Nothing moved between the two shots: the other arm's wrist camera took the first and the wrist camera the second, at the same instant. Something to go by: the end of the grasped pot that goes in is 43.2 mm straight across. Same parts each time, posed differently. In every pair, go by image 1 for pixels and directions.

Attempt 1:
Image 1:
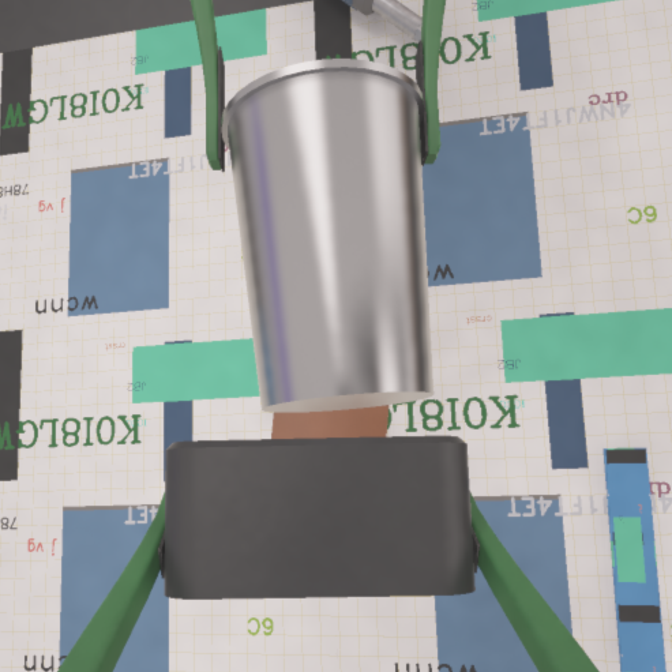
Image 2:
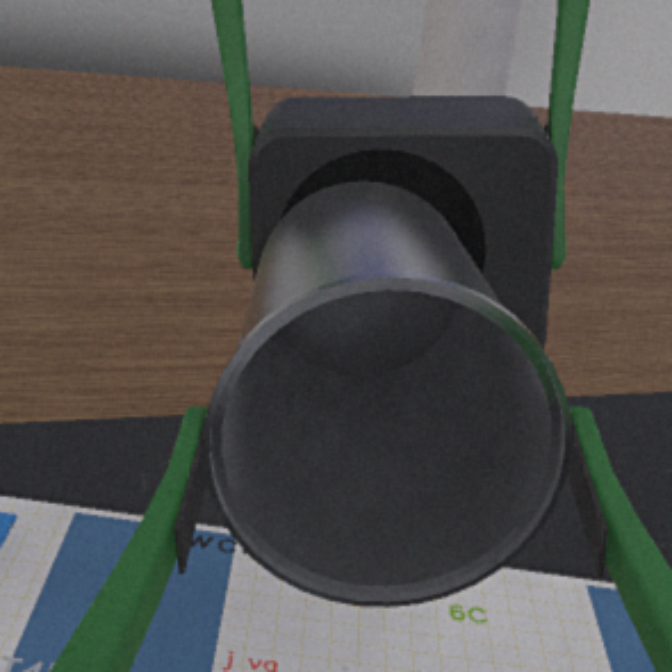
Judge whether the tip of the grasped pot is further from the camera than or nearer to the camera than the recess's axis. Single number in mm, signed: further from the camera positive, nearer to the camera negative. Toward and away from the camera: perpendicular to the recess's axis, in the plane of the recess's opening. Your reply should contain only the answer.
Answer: 3
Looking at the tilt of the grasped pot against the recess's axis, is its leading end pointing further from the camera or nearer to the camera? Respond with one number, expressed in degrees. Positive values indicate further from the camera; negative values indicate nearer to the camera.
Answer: 2.7

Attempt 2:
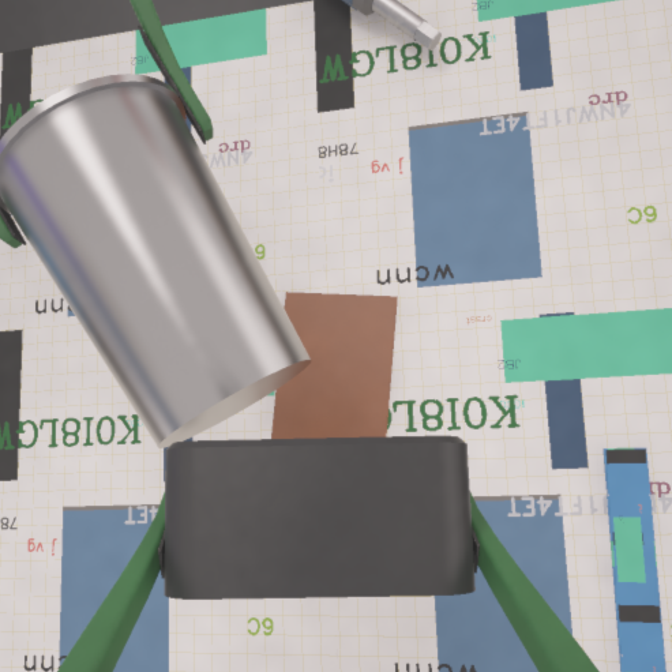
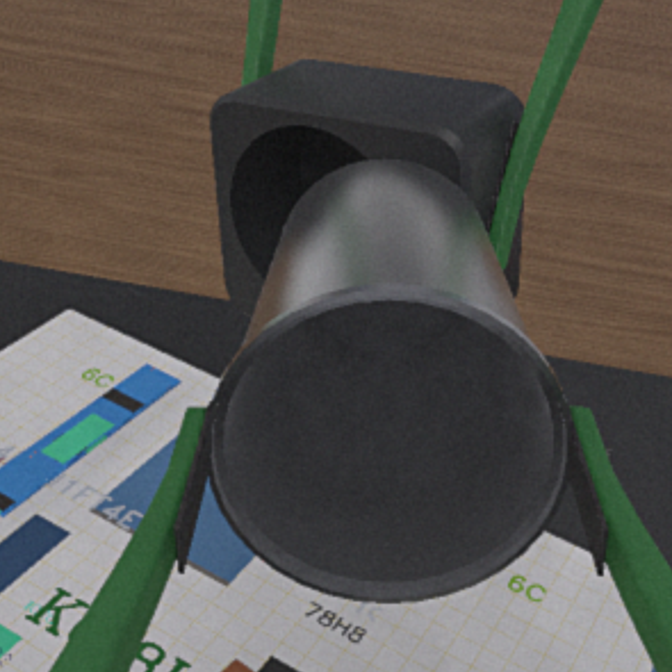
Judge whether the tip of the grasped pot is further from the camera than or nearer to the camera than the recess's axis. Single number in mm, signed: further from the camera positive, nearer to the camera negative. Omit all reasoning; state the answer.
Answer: 0
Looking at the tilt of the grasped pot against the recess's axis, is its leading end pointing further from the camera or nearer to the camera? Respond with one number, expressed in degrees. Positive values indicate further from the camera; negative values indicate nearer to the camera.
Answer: 3.1

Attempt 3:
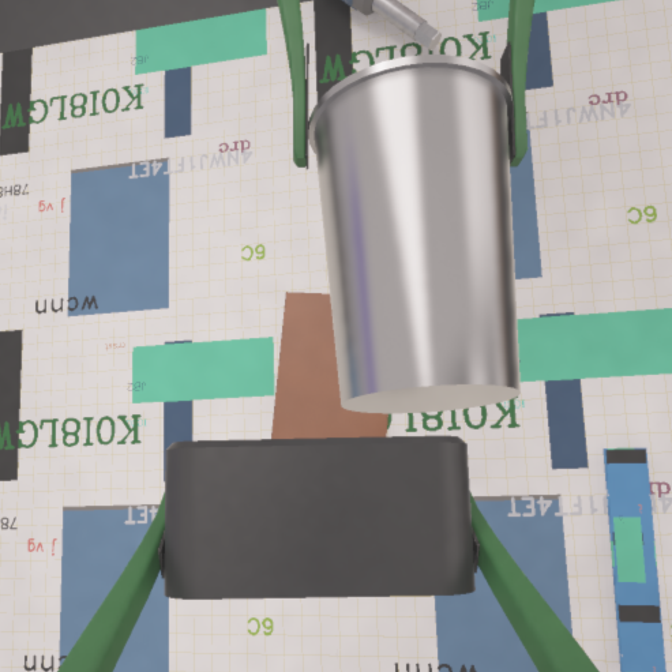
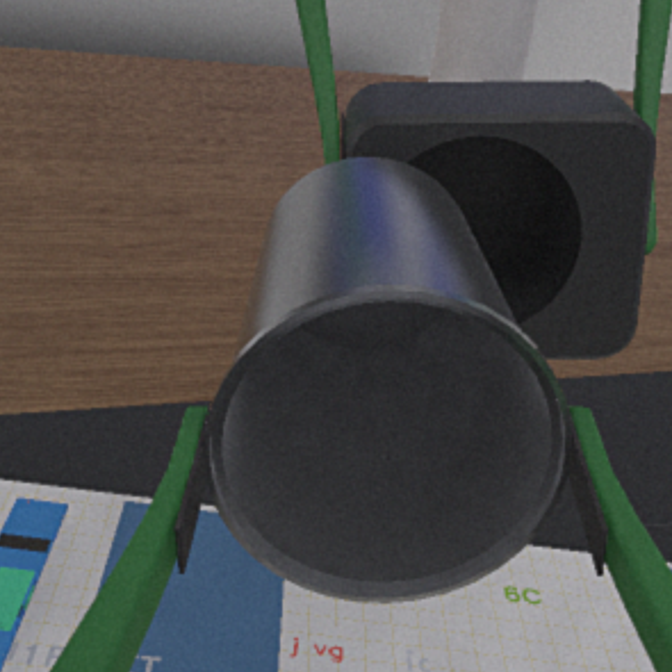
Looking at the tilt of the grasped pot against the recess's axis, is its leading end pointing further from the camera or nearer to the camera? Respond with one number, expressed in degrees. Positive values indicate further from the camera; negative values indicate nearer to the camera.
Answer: -1.0

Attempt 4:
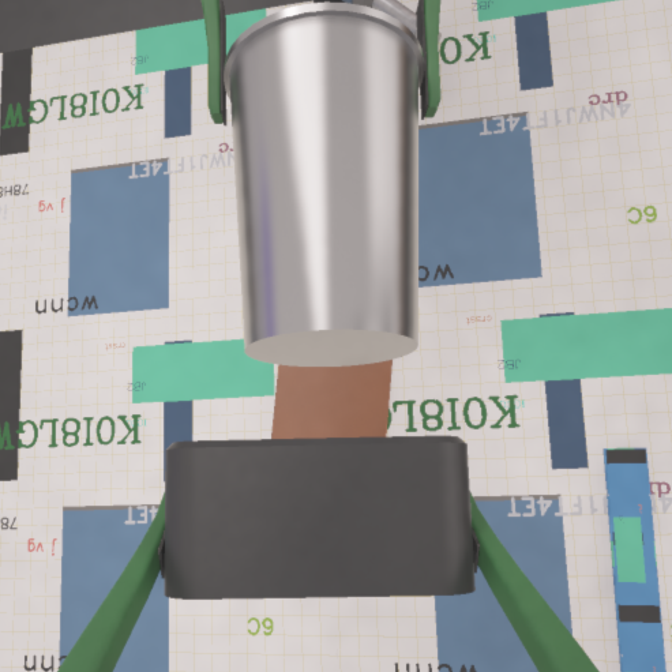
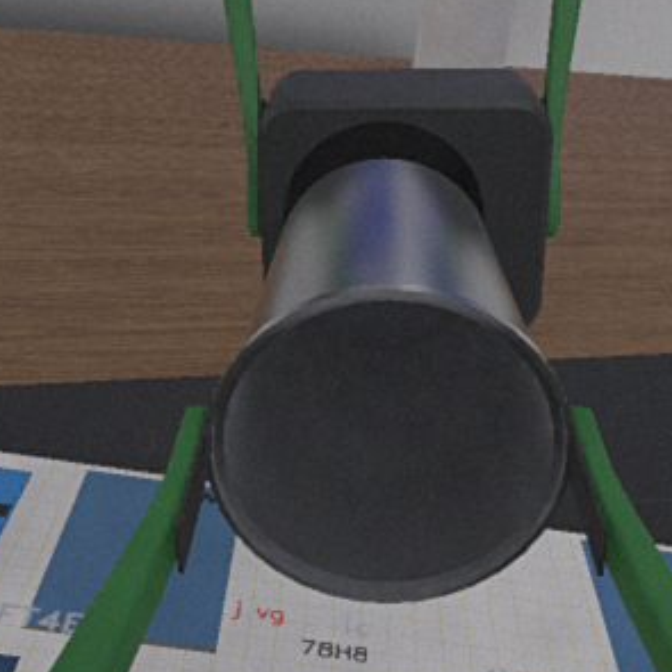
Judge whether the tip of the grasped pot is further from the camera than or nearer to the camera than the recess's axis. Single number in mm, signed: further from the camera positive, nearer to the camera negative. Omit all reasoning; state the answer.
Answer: 0
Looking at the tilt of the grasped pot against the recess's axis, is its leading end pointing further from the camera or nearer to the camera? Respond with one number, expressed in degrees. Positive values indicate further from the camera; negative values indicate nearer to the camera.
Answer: 0.0
